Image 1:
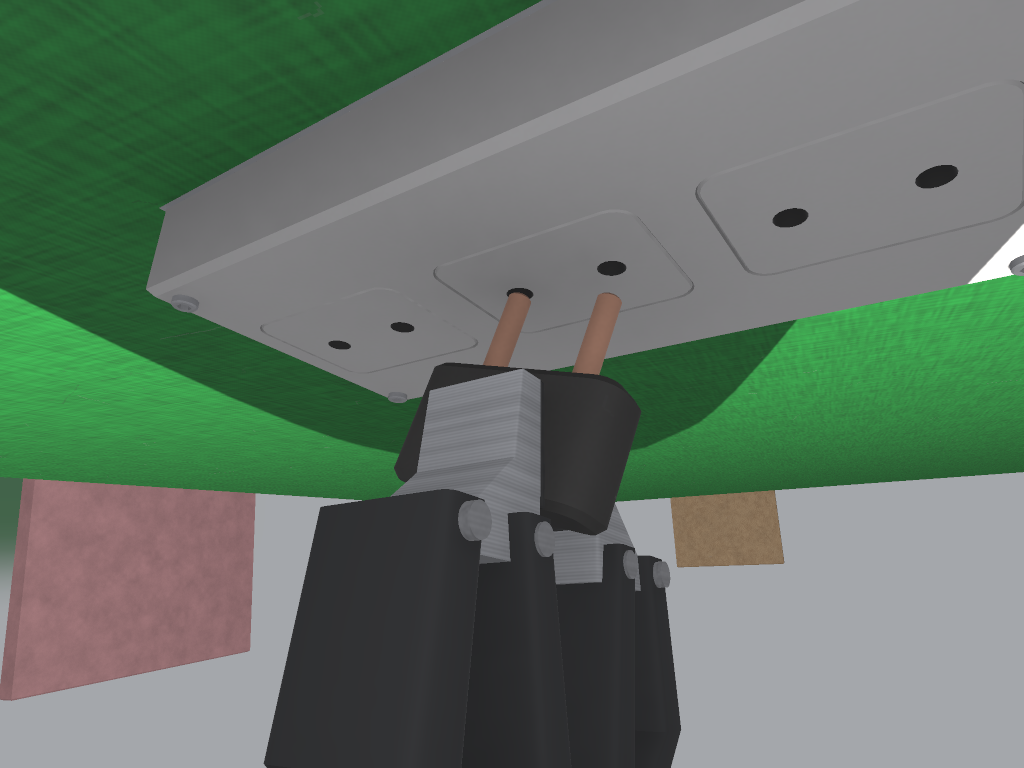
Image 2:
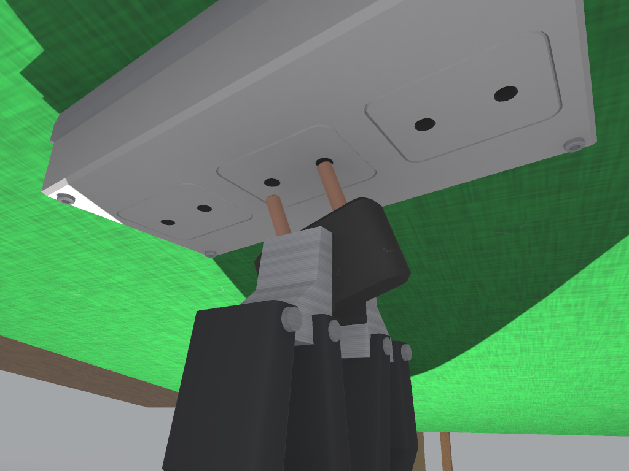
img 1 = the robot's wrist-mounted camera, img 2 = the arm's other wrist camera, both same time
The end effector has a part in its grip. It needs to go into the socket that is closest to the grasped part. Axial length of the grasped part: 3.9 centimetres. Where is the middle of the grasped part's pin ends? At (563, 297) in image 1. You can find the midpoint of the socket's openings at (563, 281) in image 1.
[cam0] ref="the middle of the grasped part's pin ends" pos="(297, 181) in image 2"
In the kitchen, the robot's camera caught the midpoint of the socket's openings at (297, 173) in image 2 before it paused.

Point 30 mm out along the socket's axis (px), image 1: (561, 442)
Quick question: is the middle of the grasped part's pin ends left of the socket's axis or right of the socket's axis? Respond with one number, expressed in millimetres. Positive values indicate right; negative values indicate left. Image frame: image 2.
0.0
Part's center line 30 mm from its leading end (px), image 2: (329, 274)
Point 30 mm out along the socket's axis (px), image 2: (297, 269)
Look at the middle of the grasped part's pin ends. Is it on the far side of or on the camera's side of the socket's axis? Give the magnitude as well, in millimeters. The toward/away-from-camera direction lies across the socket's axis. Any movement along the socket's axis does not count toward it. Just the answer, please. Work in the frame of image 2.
Camera's side, 0.2 mm
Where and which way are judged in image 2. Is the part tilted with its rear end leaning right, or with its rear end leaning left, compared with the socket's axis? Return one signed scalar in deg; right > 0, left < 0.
16.4
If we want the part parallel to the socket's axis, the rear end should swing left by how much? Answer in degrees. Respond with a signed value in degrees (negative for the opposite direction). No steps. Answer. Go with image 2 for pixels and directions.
16.4
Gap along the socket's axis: 3.0 mm
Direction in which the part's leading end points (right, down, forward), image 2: [-0.30, -0.87, 0.40]
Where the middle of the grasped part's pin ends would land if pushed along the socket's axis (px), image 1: (563, 282)
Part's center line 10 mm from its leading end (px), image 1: (546, 346)
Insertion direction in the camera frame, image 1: [0.04, -0.93, 0.36]
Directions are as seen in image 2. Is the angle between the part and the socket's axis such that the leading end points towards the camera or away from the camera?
Away
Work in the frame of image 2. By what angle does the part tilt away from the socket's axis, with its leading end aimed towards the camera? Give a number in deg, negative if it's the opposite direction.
-2.2
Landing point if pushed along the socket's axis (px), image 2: (297, 172)
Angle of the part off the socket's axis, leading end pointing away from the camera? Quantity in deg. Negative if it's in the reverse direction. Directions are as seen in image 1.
-0.6
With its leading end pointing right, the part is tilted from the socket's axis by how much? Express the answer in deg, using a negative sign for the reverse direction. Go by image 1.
16.6
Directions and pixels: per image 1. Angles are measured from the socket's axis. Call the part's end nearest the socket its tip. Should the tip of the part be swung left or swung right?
It should be swung left.
